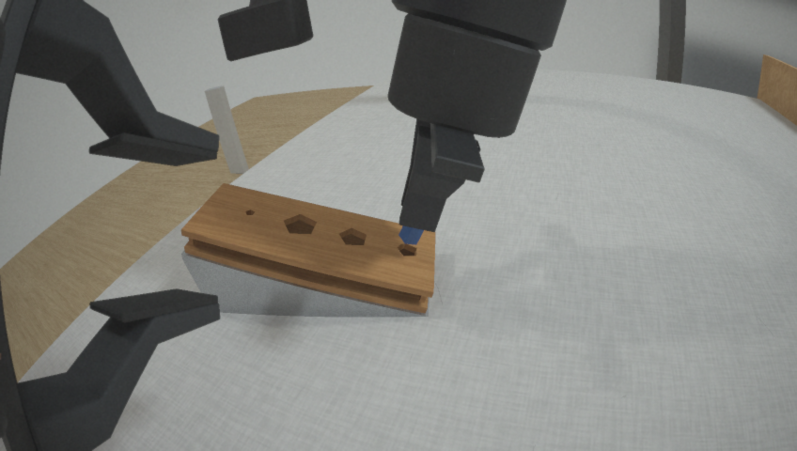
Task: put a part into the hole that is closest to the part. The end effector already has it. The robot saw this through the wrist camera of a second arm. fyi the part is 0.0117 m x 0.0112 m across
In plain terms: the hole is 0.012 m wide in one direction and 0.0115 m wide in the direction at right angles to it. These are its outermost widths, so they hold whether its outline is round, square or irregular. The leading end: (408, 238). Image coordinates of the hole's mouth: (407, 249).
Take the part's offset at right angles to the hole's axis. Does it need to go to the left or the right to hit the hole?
right
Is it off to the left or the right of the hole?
left
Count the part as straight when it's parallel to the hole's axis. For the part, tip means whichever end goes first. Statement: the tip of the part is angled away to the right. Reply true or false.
false
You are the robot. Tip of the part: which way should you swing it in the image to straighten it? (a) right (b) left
a
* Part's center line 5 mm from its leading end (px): (411, 231)
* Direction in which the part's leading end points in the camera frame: [-0.35, 0.75, 0.56]
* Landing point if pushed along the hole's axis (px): (405, 249)
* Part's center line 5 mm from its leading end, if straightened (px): (410, 231)
